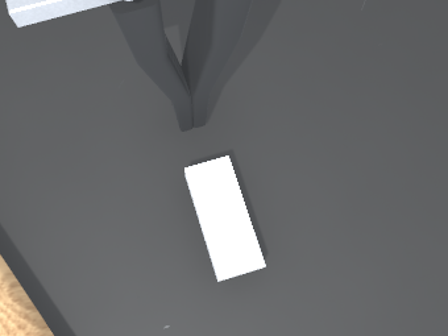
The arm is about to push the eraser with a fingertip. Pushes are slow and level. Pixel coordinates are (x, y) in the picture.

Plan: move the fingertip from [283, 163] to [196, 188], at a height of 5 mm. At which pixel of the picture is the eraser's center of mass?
[223, 218]

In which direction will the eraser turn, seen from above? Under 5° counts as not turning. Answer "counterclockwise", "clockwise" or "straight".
counterclockwise
